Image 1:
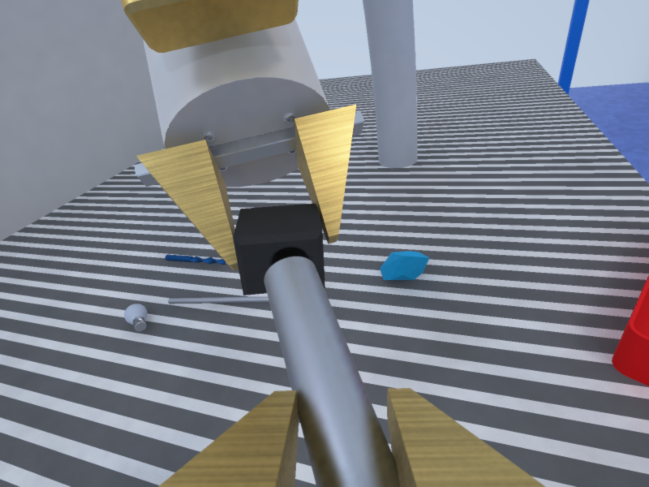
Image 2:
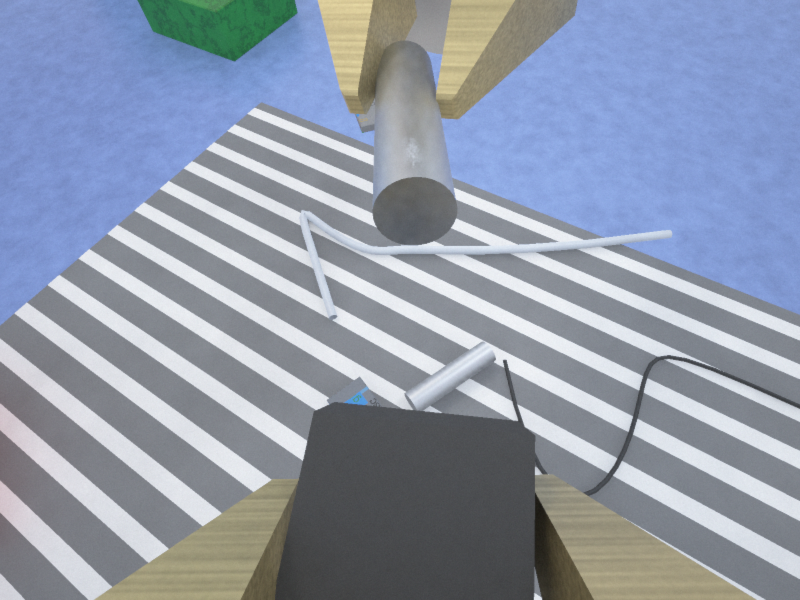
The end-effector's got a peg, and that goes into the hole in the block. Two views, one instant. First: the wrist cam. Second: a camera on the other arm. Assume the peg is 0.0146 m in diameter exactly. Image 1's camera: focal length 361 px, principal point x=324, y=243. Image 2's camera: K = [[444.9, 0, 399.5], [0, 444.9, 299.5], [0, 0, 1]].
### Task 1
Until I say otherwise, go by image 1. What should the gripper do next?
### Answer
Swing the peg's tail end 12 degrees left and 13 degrees toward the camera, pivoting on its leading end. Shift the peg 16.5 mm away from the camera. Then push it straight in.
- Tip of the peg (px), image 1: x=290, y=276
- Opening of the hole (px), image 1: x=290, y=265
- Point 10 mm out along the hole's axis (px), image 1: x=291, y=280
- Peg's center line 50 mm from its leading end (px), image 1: x=357, y=476
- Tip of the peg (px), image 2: x=414, y=213
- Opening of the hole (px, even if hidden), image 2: x=409, y=422
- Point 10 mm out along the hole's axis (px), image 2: x=416, y=367
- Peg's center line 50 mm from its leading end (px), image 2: x=405, y=86
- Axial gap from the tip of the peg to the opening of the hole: 31.9 mm
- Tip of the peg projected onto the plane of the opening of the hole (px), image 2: x=387, y=397
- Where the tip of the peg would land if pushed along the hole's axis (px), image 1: x=289, y=225
